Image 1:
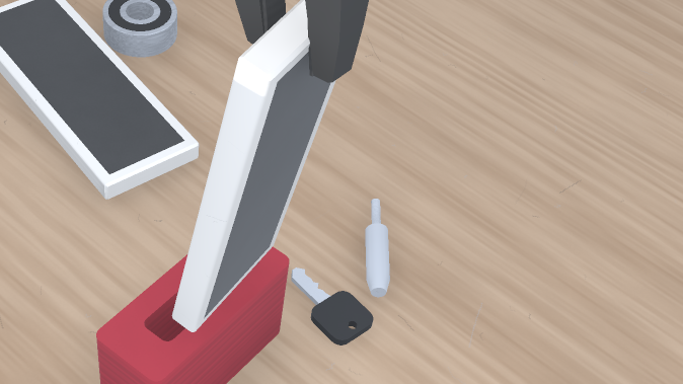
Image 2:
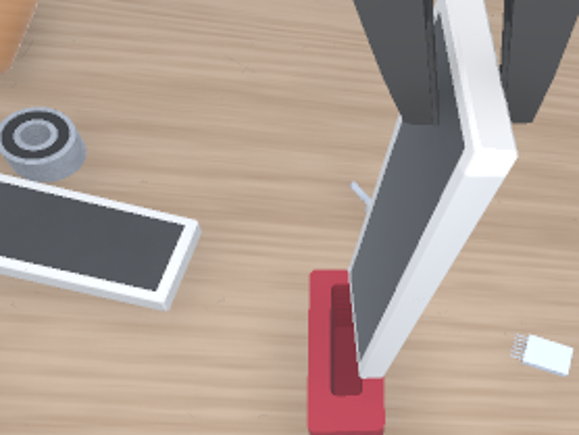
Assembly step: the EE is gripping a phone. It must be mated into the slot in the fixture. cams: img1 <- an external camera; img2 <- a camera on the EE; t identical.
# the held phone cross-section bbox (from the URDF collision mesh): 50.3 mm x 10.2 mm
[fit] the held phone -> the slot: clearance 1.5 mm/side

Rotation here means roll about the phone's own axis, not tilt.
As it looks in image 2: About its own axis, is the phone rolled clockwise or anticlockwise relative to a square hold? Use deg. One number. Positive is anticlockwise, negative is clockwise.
9
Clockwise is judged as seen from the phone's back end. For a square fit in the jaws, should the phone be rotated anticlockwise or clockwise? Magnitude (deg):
Clockwise, 9°
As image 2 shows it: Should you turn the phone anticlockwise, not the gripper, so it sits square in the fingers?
No
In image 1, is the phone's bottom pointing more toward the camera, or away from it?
Away
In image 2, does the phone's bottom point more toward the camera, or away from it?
Away
